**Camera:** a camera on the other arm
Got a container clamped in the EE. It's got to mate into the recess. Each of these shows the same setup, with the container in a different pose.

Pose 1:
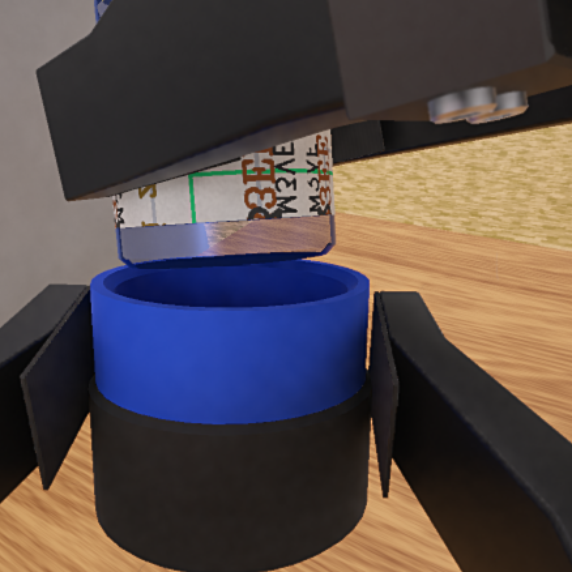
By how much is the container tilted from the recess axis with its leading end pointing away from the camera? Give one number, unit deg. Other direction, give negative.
-6.5

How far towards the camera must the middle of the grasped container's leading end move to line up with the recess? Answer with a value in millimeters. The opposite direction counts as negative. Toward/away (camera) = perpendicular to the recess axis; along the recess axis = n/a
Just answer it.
4

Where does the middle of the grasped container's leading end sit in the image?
[229, 259]

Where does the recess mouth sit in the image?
[233, 277]

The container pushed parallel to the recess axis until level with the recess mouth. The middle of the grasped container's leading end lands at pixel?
[229, 273]

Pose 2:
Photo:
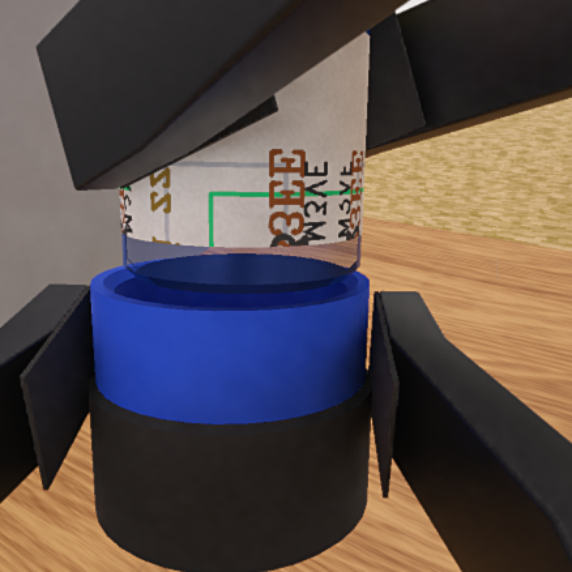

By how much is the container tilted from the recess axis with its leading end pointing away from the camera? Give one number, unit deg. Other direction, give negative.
0.0

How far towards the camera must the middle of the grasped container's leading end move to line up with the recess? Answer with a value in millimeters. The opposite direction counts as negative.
-7

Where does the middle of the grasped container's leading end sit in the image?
[243, 270]

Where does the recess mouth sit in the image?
[233, 277]

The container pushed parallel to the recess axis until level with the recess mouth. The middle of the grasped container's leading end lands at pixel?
[243, 284]

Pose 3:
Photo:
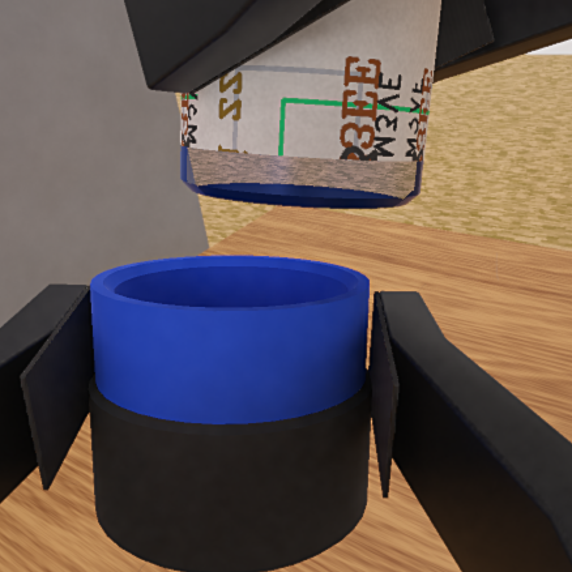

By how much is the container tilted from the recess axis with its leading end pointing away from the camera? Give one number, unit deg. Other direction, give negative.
2.0

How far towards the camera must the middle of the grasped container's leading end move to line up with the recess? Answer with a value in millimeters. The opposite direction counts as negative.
-6

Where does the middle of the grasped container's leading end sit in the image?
[299, 194]

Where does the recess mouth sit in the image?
[233, 277]

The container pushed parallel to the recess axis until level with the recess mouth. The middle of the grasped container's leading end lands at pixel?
[298, 283]

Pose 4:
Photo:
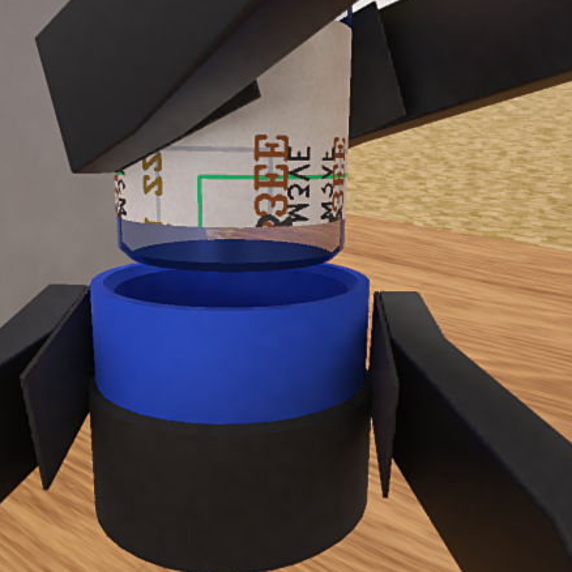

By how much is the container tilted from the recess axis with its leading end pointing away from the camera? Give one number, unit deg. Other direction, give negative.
0.0

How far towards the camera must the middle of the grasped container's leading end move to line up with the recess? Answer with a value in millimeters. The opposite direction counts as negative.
0

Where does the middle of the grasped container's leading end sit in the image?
[233, 253]

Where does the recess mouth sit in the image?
[233, 277]

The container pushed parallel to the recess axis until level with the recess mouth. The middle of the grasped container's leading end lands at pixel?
[233, 277]

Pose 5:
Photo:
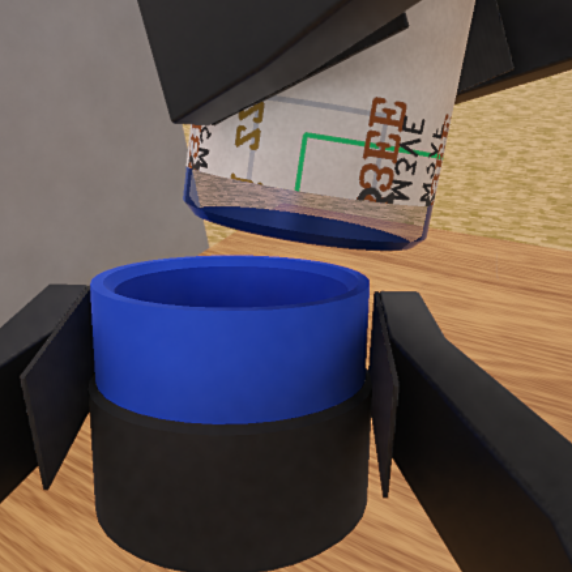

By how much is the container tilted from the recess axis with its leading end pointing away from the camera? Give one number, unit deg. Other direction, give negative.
1.2

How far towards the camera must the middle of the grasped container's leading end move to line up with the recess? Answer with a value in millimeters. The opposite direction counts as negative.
-11

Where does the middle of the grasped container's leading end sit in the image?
[303, 226]

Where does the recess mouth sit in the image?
[233, 277]

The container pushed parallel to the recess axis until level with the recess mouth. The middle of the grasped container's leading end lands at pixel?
[302, 288]

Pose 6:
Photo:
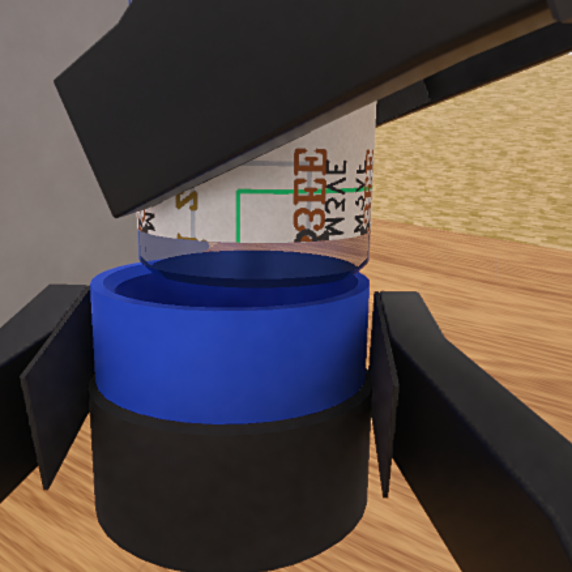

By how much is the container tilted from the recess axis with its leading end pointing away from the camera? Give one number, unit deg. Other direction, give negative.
0.0

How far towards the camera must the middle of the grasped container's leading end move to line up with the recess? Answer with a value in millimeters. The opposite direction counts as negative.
-3

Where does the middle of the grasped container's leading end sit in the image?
[255, 266]

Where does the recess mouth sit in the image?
[233, 277]

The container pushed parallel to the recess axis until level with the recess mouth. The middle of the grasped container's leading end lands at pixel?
[255, 280]

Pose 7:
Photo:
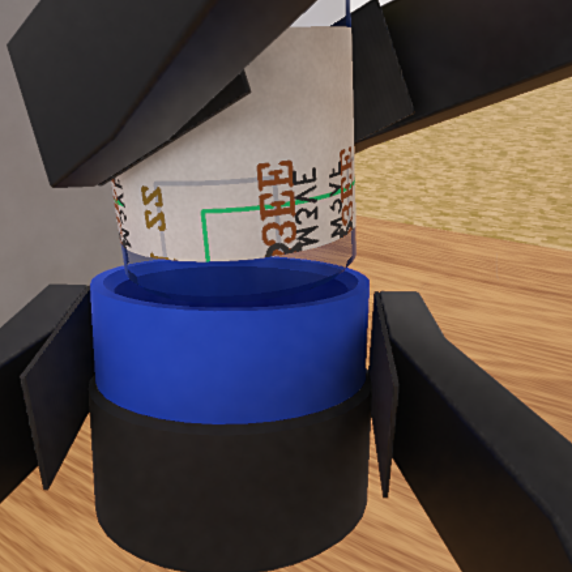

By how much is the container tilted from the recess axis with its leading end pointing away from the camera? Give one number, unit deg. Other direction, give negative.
6.8

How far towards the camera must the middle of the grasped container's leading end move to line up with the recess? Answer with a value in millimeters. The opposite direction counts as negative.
-4

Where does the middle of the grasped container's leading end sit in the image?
[242, 265]

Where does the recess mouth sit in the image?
[233, 277]

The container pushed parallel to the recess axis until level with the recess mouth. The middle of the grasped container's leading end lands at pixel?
[242, 281]

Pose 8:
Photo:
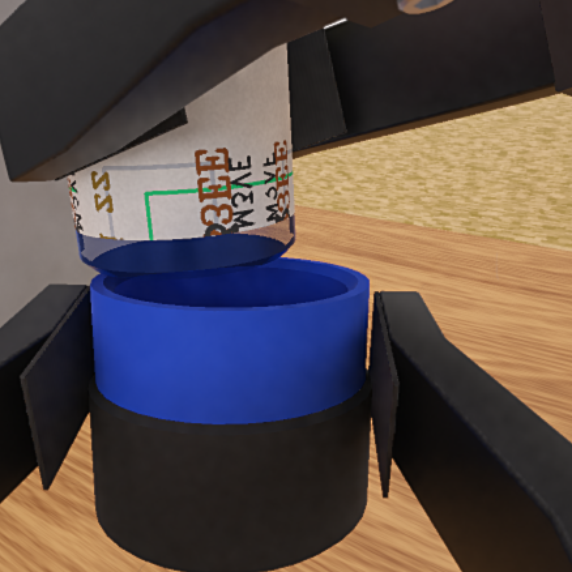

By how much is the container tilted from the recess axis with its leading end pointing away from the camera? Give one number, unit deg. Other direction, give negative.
4.0

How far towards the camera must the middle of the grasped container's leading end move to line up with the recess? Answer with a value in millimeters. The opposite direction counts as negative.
8

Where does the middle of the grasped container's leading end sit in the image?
[191, 253]

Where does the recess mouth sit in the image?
[233, 277]

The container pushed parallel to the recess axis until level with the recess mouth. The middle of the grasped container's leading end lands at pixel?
[191, 270]
